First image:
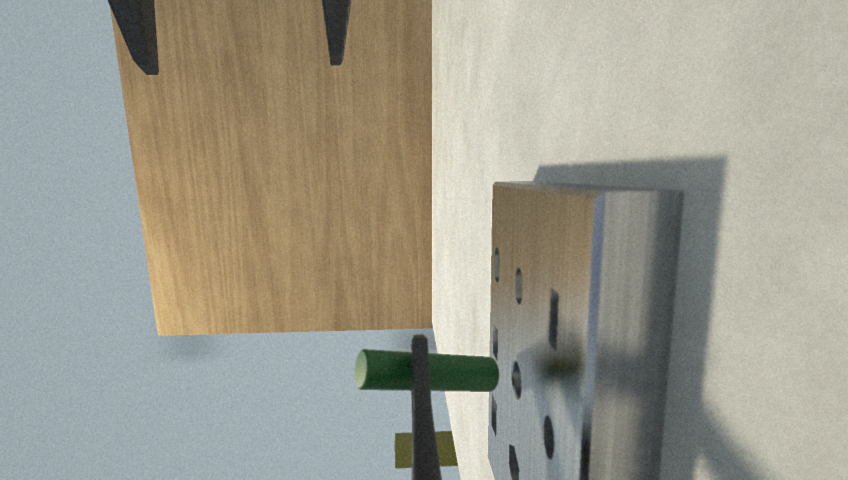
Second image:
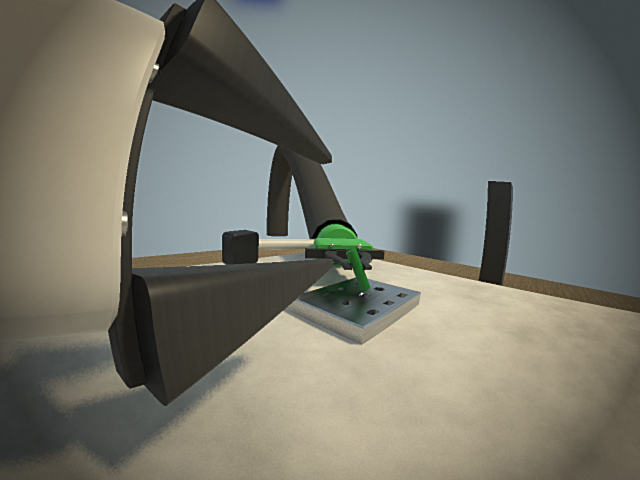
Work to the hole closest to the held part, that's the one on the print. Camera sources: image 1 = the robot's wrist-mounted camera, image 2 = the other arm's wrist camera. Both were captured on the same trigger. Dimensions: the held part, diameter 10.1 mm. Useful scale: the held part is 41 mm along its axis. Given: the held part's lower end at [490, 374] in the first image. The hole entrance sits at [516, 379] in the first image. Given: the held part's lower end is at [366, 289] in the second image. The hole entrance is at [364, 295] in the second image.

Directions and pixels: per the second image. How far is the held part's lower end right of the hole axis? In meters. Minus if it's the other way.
+0.0008

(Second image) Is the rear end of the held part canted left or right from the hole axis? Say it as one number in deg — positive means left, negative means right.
+25.4

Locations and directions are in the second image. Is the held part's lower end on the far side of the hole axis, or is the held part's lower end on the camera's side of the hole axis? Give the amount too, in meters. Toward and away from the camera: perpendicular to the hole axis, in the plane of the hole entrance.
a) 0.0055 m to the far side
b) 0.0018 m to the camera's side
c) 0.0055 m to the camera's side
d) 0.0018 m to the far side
b

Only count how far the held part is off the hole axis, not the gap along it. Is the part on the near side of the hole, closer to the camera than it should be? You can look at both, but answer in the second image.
Yes
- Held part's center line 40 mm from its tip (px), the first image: [363, 369]
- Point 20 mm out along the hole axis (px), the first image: [449, 381]
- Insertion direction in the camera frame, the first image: [1.00, -0.02, 0.05]
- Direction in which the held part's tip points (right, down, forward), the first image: [0.88, 0.17, 0.43]
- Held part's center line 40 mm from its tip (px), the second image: [351, 251]
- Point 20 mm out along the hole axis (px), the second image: [366, 276]
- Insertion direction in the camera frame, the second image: [-0.04, 0.99, 0.14]
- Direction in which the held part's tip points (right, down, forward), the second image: [0.38, 0.92, 0.05]
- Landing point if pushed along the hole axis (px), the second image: [365, 296]
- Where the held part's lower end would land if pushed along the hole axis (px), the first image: [514, 373]
